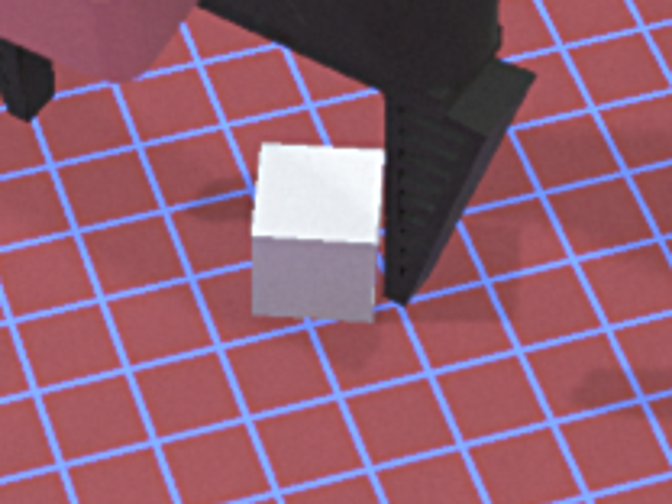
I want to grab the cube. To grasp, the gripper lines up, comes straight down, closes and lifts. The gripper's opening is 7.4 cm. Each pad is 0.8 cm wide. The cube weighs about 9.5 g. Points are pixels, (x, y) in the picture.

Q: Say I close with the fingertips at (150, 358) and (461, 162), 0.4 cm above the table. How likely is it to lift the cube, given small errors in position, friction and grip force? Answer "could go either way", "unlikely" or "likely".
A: likely
